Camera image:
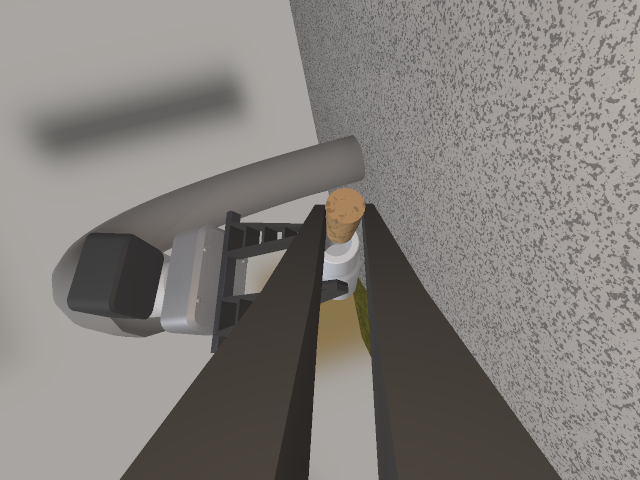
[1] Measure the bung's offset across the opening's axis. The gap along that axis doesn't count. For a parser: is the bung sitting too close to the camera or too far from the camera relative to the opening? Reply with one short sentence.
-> It is too far from the camera.

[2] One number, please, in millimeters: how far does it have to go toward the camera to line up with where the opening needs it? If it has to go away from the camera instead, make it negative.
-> +1.2 mm

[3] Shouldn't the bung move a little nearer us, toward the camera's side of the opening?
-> Yes

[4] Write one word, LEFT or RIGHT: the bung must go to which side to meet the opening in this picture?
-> LEFT

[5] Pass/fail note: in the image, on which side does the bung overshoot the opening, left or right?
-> Right

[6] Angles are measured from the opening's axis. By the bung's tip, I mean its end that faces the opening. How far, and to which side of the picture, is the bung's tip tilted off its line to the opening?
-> 5.0° to the left
